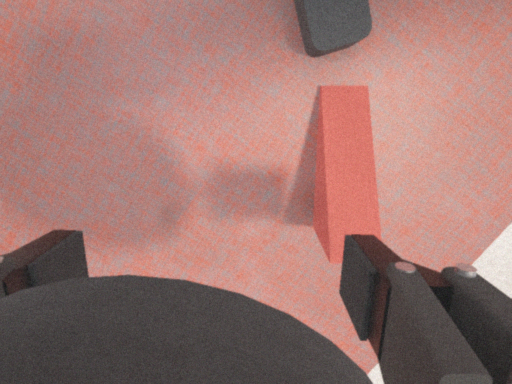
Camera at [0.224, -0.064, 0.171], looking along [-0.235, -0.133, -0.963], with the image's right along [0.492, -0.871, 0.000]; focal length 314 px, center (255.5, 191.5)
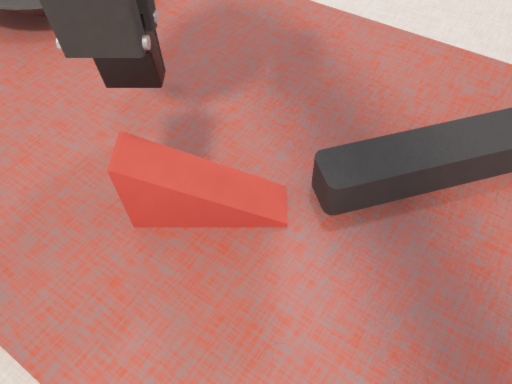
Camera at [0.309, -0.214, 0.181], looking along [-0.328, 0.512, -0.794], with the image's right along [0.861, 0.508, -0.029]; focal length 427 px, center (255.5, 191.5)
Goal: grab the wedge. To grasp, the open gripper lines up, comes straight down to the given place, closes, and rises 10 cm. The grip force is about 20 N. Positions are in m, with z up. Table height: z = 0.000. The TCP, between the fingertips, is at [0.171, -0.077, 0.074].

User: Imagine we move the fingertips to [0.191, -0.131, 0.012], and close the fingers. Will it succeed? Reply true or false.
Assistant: true

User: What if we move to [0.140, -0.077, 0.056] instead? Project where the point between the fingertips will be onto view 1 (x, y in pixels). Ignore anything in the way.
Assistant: [185, 300]

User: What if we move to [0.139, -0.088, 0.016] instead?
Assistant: [218, 267]

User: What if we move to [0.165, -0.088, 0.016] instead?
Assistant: [240, 227]

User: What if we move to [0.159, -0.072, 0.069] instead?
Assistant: [187, 276]
